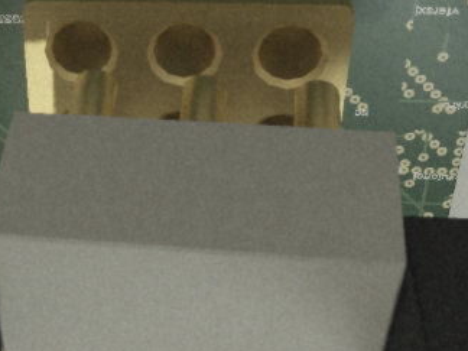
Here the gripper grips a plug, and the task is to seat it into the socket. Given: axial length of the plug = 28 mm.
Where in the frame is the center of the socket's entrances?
(183, 98)
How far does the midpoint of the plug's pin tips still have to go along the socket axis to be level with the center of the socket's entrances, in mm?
6.8 mm
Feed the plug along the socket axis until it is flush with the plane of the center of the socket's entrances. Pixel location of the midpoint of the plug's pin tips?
(204, 98)
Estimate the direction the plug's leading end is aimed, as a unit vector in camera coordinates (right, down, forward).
[0.16, -0.72, 0.67]
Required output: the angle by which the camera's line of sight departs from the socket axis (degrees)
32.6°
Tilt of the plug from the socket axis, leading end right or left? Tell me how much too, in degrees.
Right, 2.5°
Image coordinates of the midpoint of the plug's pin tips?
(203, 130)
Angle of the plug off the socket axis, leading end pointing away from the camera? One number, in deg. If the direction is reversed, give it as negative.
-9.4
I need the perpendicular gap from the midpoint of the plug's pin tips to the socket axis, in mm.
2.5 mm
